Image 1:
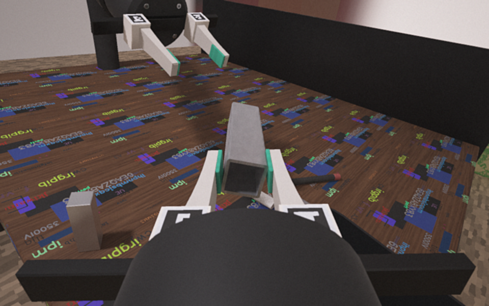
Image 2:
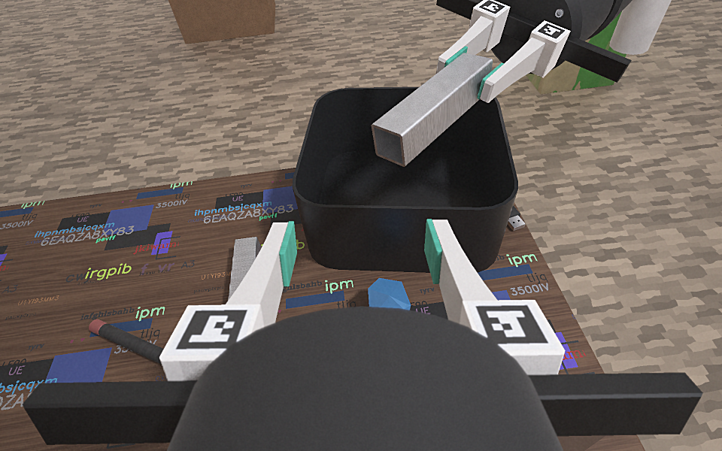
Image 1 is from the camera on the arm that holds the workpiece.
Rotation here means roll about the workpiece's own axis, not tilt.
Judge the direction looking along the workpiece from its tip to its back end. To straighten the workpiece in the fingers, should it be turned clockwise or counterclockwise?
Clockwise
